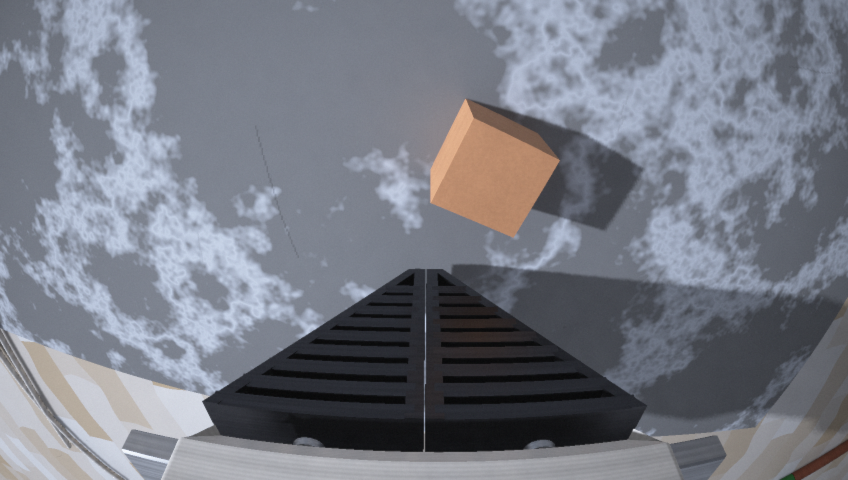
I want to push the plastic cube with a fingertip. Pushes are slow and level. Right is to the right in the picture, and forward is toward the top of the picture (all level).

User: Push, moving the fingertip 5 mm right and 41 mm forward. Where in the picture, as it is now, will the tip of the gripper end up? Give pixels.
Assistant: [446, 156]

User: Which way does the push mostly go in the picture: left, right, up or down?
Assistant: up

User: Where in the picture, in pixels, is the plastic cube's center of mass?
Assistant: [489, 164]

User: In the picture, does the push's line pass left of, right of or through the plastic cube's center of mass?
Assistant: Left of it

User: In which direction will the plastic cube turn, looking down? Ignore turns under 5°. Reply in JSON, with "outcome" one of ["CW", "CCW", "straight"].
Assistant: {"outcome": "CW"}

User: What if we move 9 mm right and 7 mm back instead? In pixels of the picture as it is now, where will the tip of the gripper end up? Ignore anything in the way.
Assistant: [457, 313]

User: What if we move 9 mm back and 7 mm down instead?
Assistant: [425, 305]
